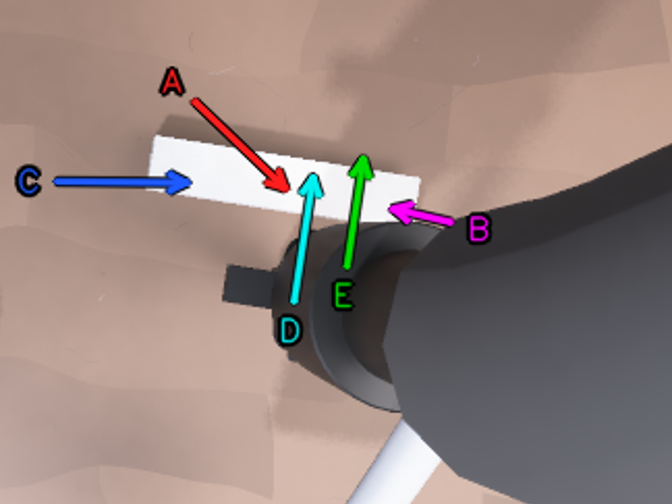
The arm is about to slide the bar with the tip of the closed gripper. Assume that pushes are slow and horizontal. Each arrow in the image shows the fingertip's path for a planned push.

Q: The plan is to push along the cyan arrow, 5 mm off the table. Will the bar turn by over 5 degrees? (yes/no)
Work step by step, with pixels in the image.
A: The push goes from (294, 301) to (313, 177).
In the image, it goes mostly up.
The center of mass is at (280, 183).
The push's line passes right of the center of mass.
Pushing up, right of the center of mass, turns it counterclockwise.
Answer: yes
